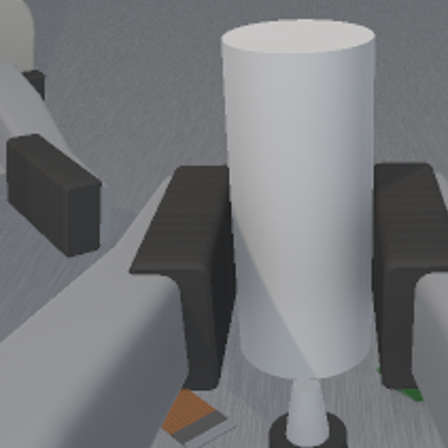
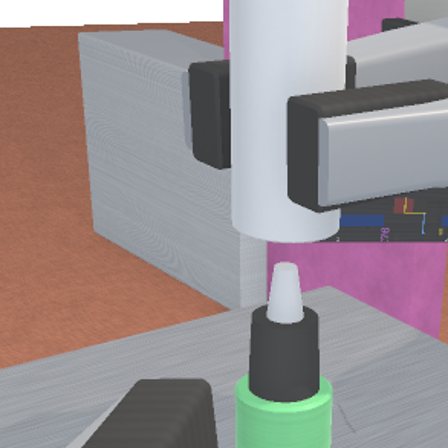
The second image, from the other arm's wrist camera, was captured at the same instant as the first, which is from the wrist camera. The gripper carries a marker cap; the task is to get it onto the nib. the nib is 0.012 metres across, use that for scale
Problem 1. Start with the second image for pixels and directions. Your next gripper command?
It's lined up and straight, so guide it straight on.
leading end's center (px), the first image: (305, 342)
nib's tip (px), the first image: (306, 383)
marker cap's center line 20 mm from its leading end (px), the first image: (302, 200)
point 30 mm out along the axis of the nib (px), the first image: (300, 173)
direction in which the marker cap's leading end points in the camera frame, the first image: [0.02, 0.91, 0.41]
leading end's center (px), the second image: (286, 225)
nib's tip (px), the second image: (285, 266)
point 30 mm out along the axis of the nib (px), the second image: (288, 70)
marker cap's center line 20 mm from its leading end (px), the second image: (287, 94)
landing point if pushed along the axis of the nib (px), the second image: (285, 265)
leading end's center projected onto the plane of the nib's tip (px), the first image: (307, 384)
